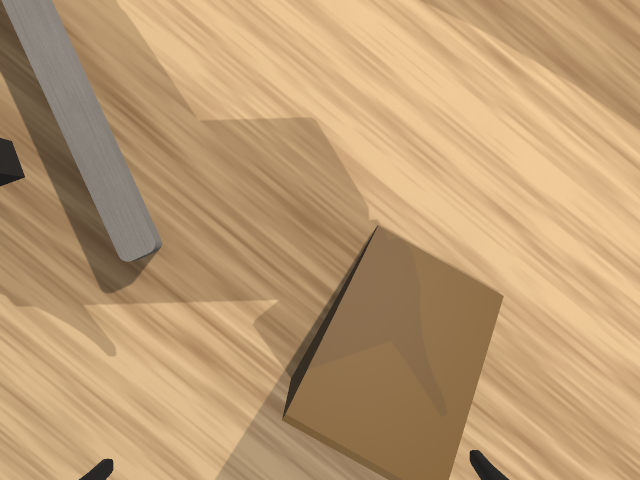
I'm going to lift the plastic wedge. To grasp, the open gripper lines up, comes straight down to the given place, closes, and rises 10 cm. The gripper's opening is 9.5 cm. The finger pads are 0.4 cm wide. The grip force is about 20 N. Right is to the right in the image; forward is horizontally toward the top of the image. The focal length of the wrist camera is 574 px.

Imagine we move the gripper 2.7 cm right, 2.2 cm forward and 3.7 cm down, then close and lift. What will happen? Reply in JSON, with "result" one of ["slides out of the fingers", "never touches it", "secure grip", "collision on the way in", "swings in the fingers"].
{"result": "secure grip"}
